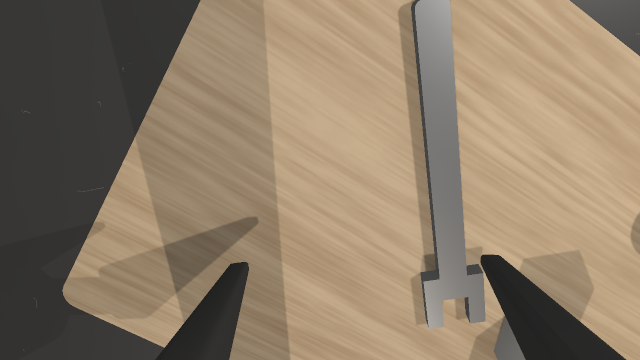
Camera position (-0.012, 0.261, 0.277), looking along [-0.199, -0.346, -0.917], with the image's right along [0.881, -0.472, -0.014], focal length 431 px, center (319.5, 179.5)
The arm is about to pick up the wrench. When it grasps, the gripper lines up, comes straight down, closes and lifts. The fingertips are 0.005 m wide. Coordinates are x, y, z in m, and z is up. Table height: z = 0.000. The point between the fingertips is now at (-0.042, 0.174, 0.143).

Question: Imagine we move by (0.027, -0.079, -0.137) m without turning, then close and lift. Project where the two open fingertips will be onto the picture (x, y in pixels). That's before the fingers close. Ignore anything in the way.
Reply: (371, 221) and (491, 217)

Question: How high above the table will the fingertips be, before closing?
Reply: 0.006 m

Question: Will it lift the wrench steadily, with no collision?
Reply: Yes

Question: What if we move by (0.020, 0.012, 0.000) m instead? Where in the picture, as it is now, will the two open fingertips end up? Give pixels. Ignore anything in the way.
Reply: (278, 218) and (523, 209)

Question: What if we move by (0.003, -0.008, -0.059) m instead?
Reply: (282, 206) and (453, 200)
